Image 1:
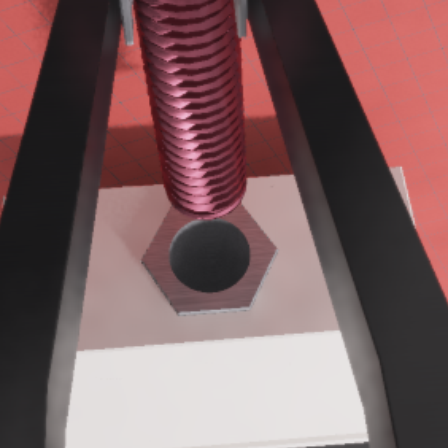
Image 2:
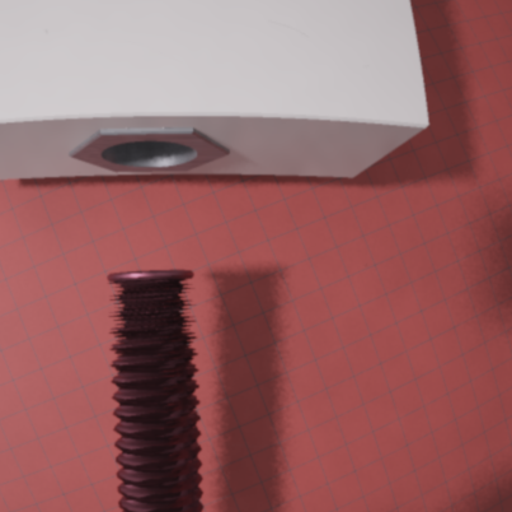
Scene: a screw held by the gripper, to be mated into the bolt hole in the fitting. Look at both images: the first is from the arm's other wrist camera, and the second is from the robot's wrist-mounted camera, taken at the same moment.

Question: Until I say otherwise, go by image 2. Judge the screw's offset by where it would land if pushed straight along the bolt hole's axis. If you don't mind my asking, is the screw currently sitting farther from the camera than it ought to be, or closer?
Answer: farther
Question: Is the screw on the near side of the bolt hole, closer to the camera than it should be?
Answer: No
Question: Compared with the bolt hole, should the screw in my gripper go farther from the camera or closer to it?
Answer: It should go closer to the camera.
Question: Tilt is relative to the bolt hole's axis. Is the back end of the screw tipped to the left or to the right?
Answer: right
